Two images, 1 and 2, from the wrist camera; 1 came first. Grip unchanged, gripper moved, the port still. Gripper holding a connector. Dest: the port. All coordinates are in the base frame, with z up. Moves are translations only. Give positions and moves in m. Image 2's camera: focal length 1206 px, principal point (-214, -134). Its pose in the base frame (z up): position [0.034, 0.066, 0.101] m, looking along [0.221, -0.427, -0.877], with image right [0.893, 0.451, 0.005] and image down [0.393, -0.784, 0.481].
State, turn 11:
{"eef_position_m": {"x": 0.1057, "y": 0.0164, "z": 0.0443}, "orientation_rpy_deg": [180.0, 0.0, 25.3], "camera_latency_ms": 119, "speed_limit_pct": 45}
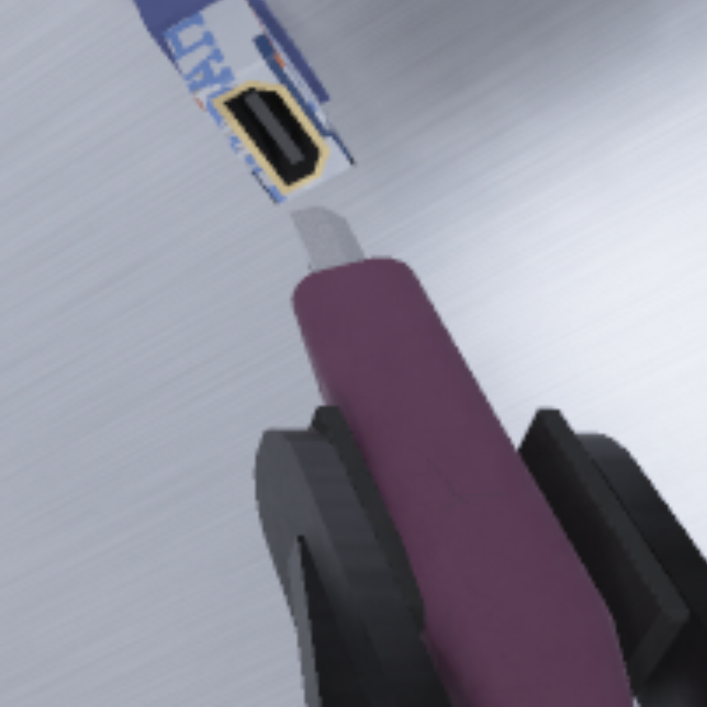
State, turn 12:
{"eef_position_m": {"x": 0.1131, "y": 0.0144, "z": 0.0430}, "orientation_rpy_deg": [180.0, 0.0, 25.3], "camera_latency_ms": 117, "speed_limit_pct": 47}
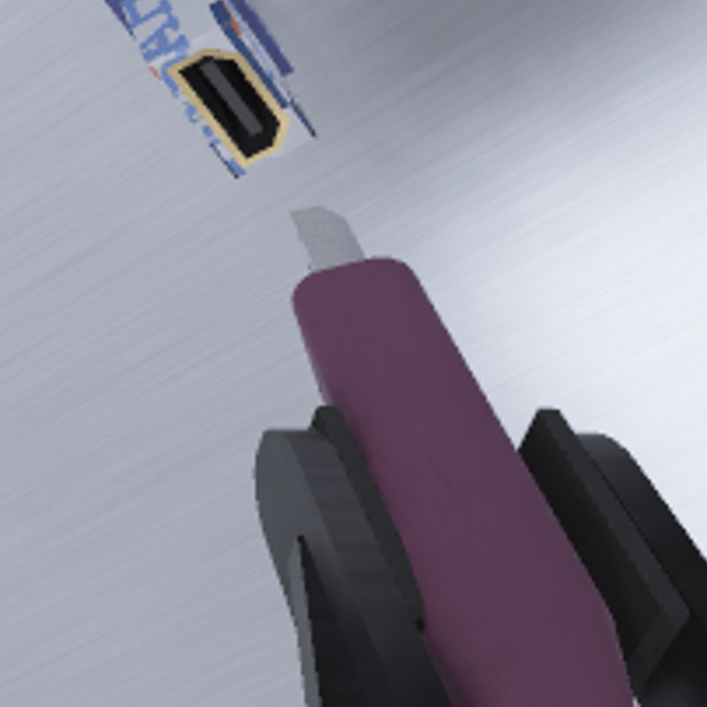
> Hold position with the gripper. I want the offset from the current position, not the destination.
{"x": 0.0000, "y": 0.0000, "z": 0.0000}
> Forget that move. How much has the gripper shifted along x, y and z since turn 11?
{"x": 0.0074, "y": -0.0020, "z": -0.0013}
